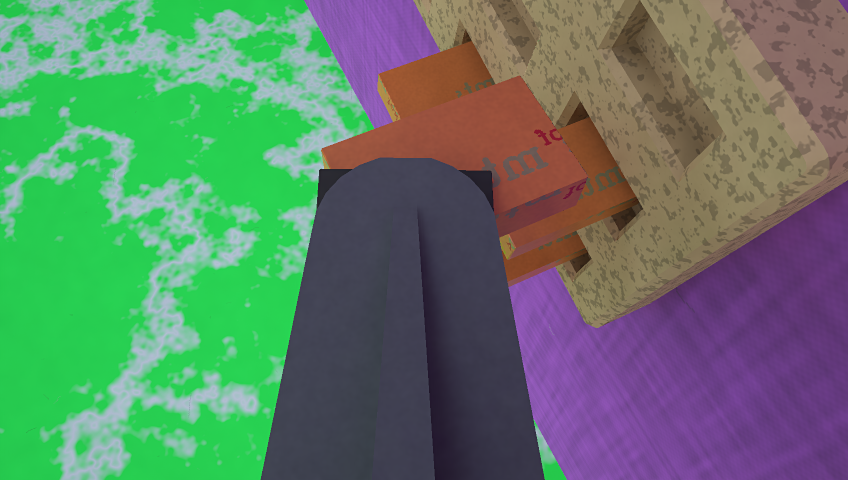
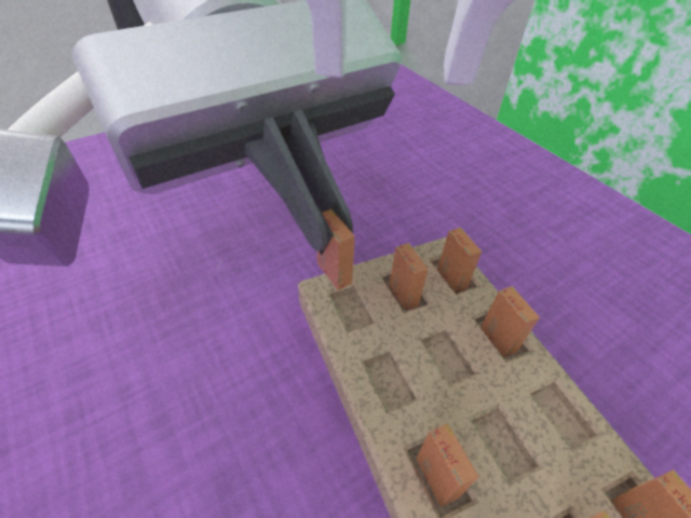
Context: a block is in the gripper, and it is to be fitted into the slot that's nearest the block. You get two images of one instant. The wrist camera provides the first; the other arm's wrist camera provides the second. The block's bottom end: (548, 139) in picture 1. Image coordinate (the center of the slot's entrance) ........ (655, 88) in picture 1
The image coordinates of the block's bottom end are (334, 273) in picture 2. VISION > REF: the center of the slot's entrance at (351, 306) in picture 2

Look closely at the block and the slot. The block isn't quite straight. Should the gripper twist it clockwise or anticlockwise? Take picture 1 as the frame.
clockwise
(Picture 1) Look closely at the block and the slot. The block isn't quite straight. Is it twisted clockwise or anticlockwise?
anticlockwise
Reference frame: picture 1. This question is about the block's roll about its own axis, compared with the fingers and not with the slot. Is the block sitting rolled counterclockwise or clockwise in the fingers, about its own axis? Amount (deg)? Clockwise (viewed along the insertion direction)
0 degrees
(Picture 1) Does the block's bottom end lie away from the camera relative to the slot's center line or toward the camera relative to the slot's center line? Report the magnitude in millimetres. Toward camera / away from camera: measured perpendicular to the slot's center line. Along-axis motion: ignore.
9.3 mm toward
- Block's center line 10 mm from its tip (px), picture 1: (490, 162)
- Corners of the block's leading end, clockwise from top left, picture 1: (520, 74), (589, 176), (577, 204), (513, 107)
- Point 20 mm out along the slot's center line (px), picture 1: (555, 128)
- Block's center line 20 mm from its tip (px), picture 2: (334, 245)
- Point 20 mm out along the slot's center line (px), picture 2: (352, 283)
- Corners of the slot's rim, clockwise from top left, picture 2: (329, 292), (353, 284), (374, 321), (348, 330)
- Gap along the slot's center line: 26.1 mm
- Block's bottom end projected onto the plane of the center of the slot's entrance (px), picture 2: (334, 304)
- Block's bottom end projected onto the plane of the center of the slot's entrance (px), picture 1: (690, 83)
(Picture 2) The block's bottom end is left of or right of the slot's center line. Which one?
Left
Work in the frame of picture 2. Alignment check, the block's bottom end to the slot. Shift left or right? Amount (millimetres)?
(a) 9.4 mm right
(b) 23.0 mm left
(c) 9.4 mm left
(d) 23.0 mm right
a
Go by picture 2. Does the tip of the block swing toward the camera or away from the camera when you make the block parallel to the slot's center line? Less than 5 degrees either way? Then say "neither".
neither
